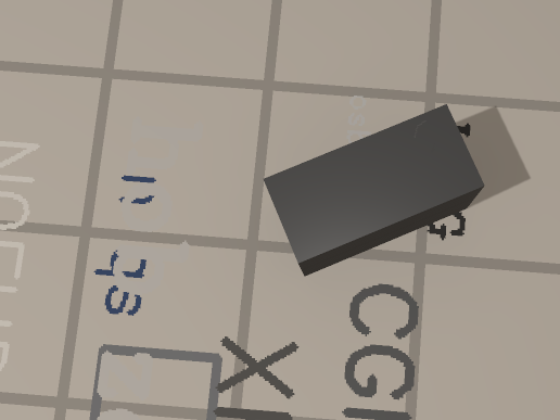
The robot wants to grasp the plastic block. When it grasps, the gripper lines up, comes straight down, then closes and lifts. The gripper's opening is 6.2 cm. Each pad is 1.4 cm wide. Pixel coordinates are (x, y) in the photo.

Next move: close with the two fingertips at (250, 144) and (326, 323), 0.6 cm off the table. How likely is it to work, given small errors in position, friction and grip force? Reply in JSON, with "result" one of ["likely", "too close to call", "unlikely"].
{"result": "likely"}
